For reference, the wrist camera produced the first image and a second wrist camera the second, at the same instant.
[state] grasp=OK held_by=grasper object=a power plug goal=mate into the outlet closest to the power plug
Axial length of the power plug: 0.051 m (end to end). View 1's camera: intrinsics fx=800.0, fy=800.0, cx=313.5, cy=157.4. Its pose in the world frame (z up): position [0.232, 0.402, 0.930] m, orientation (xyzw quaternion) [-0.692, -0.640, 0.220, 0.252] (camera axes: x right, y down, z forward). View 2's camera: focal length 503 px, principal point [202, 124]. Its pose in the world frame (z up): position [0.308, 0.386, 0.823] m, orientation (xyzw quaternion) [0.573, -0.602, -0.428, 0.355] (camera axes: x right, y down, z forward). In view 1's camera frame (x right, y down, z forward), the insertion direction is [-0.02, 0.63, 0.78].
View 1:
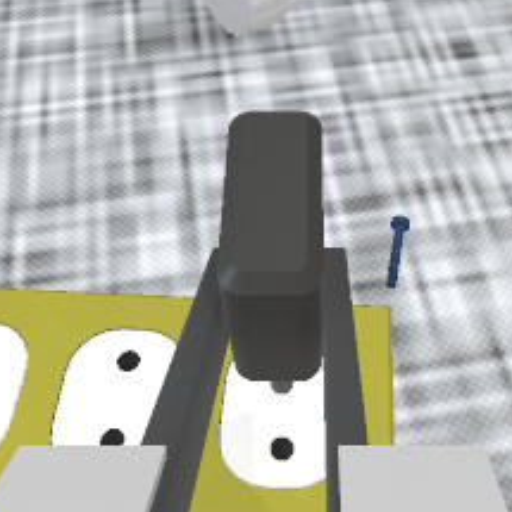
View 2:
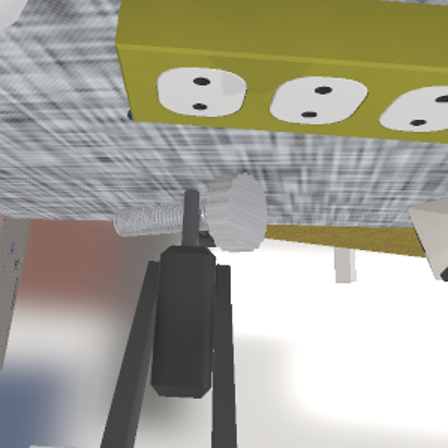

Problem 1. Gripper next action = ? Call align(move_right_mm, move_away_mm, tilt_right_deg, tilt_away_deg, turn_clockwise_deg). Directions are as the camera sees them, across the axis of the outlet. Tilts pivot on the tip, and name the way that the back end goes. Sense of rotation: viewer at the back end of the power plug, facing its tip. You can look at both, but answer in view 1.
align(-0.1, 0.0, 1, 2, 2)
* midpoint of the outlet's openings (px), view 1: [284, 407]
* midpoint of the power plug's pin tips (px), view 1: [283, 337]
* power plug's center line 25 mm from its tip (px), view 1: [278, 275]
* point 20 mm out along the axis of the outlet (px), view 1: [283, 370]
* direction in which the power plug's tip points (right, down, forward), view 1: [0.00, 0.60, 0.80]
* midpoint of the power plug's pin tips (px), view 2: [193, 200]
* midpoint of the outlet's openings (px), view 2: [200, 94]
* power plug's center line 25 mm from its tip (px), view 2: [188, 286]
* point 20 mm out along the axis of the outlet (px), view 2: [196, 152]
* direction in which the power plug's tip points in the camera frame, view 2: [0.05, -0.91, 0.41]
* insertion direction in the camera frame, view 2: [0.06, -0.92, 0.38]
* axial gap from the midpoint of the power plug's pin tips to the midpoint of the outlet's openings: 35 mm
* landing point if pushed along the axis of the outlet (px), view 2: [200, 94]
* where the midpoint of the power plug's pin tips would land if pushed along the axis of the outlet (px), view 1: [285, 407]
